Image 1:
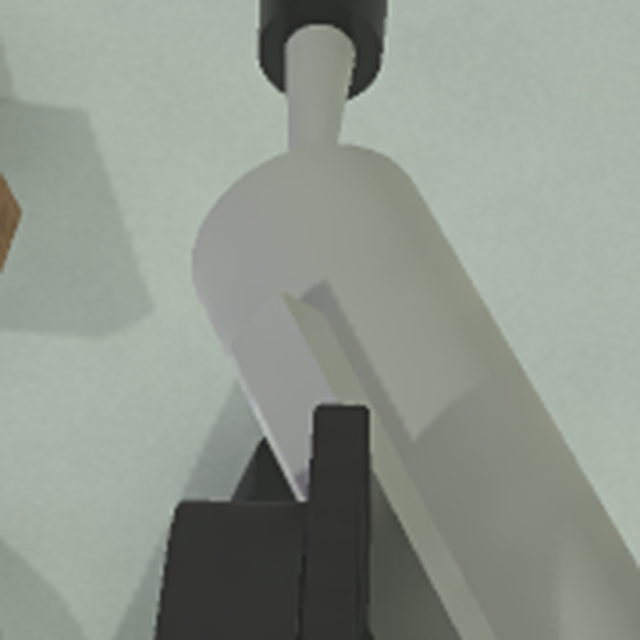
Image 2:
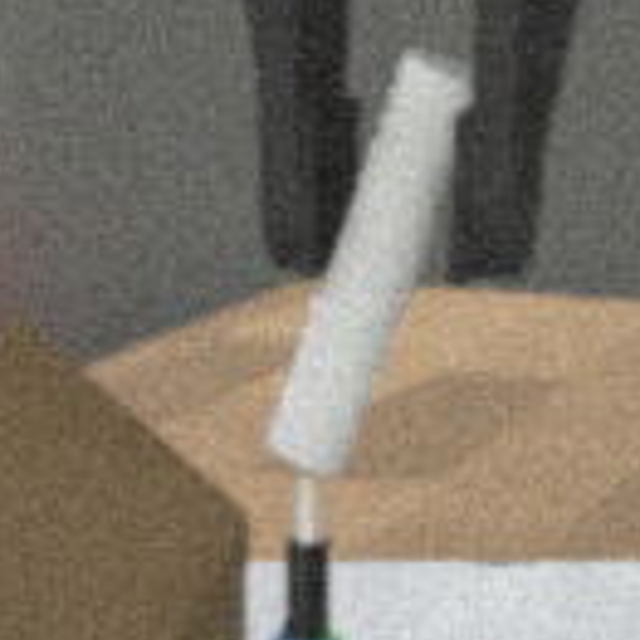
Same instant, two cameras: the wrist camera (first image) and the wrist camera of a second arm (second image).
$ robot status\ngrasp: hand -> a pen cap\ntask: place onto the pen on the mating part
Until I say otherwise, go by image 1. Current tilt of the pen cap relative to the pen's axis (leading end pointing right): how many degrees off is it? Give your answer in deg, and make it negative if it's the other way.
-21

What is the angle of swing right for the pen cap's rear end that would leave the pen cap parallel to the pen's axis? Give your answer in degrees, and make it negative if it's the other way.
-21

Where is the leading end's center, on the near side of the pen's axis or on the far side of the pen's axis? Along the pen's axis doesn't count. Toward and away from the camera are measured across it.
Far side
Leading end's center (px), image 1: (306, 241)
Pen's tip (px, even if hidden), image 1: (311, 167)
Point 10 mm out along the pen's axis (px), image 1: (300, 309)
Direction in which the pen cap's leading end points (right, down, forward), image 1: [-0.36, -0.63, 0.69]
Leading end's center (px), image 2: (304, 456)
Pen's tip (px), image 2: (309, 474)
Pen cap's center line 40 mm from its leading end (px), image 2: (420, 147)
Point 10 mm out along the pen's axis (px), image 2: (310, 396)
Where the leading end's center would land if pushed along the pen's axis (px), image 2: (304, 478)
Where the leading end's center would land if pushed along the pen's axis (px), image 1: (310, 202)
